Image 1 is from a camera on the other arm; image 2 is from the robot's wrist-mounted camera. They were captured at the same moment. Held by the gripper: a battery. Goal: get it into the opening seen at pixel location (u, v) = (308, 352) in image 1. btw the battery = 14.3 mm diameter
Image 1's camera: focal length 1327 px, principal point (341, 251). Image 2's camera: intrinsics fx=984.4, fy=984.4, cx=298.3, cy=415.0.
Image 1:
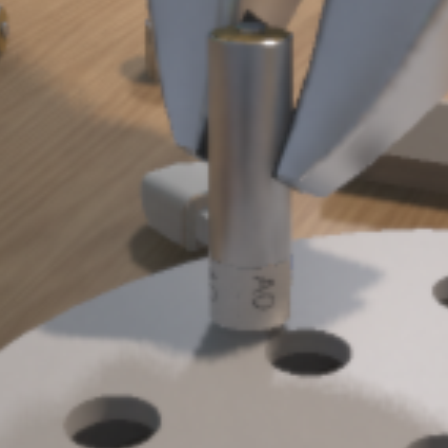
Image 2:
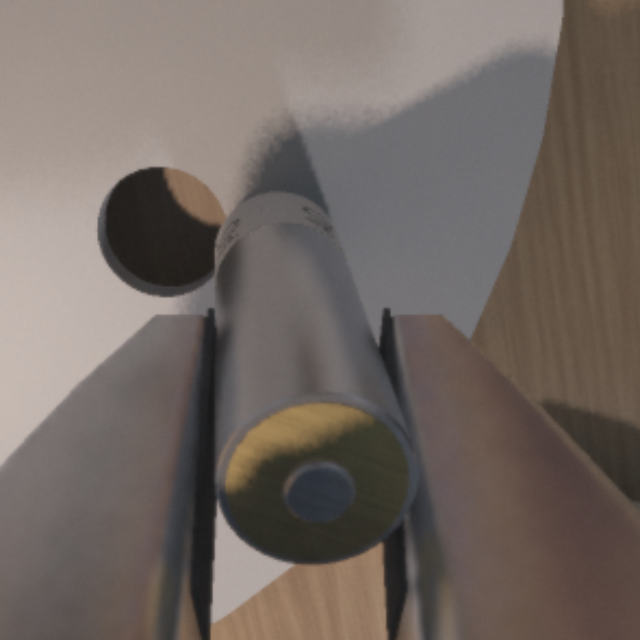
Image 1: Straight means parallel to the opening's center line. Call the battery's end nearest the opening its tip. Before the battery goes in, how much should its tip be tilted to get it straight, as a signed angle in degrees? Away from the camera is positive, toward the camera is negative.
+7°
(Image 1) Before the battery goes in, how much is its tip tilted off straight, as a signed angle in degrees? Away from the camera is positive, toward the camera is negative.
-7°
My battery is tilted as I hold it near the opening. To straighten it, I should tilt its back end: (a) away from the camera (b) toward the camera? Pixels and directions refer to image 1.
b
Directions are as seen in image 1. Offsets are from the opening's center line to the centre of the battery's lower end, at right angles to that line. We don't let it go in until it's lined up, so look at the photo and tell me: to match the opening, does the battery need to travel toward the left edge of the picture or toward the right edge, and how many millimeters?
Toward the right edge, 10 mm
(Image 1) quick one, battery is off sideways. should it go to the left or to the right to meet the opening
to the right
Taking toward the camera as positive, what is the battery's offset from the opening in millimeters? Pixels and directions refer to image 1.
-9 mm
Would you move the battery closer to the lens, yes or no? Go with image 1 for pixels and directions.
Yes
